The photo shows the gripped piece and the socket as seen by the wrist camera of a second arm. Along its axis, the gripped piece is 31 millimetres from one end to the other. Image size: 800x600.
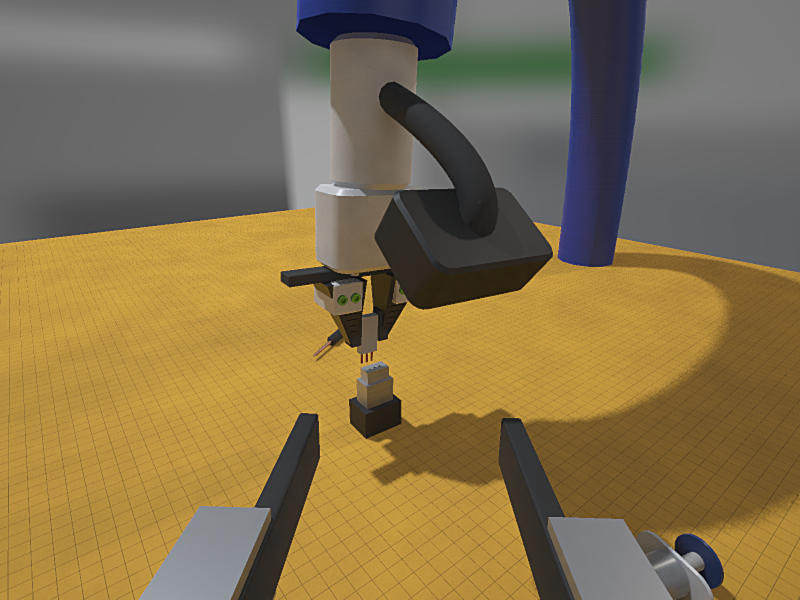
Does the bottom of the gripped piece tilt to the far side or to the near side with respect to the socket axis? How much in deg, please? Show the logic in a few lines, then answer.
If it were straight, the gripped piece would be seen about 61° from end-on
It's seen about 63° from end-on
Its top leans 63 - 61 = 2° to the far side, so its bottom points to the near side
Answer: 2 deg to the near side

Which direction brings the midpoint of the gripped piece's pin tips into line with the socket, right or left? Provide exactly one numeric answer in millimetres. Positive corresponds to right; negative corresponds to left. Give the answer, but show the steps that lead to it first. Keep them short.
Bottom at (366, 361), socket at (374, 367)
Gap along the axis ≈ 4.4 mm
Pushed straight in, it lands at (366, 368)
Its miss has a component of 7.9 px left
Scale that way ≈ 1.63 px/mm
Offset = 7.9 / 1.63 = 4.8 mm
Answer: 4.8
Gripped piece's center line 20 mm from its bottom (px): (367, 331)
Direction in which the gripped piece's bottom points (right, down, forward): [-0.04, 0.94, 0.34]
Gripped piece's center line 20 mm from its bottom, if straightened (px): (365, 332)
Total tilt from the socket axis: 3 deg
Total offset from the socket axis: 5.0 mm
